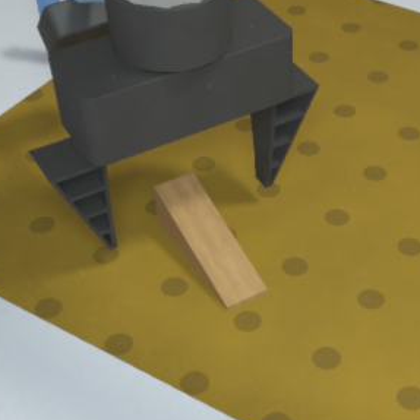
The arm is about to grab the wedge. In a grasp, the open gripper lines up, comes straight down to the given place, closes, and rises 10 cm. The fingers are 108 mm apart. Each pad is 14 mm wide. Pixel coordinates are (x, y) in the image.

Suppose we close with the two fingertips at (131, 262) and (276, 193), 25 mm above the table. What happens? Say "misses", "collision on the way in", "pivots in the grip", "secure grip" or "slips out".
misses
